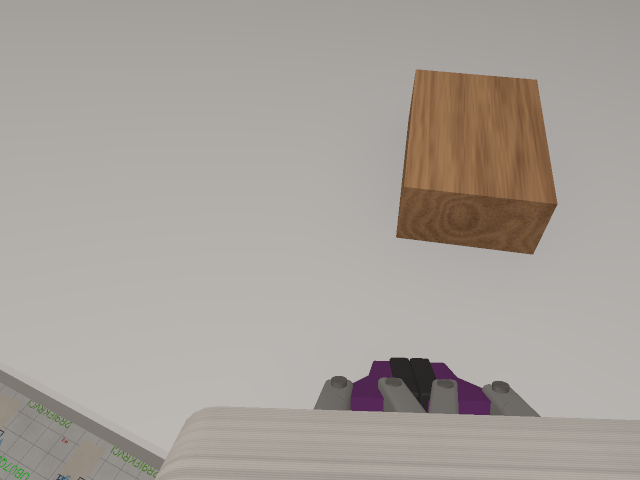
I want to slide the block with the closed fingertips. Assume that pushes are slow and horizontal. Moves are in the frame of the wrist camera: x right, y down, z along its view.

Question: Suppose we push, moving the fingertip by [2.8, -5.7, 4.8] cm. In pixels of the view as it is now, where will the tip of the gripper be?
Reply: [455, 207]

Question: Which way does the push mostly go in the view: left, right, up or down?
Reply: up

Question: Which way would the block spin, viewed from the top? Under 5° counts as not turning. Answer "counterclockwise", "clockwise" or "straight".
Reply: straight

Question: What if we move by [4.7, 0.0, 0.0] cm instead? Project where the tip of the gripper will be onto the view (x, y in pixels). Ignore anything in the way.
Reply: [555, 378]
